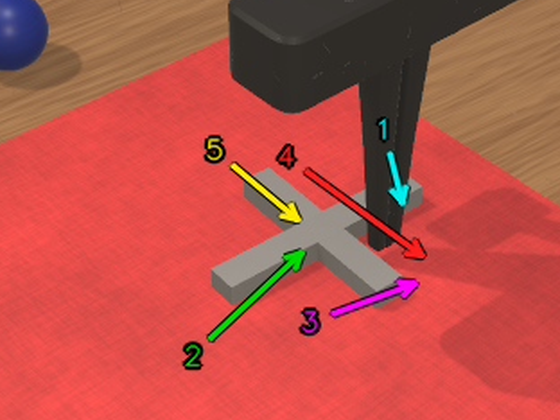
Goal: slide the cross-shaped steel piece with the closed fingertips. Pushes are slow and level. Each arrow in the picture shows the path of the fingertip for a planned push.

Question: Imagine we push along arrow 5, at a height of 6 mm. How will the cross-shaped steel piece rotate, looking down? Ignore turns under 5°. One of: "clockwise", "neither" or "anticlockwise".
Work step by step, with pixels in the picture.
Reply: The push goes from (233, 166) to (297, 219).
In the picture, it goes mostly right.
The center of mass is at (320, 235).
The push's line passes through the center of mass.
Pushing right, through the center of mass, slides it with almost no turn.
Answer: neither
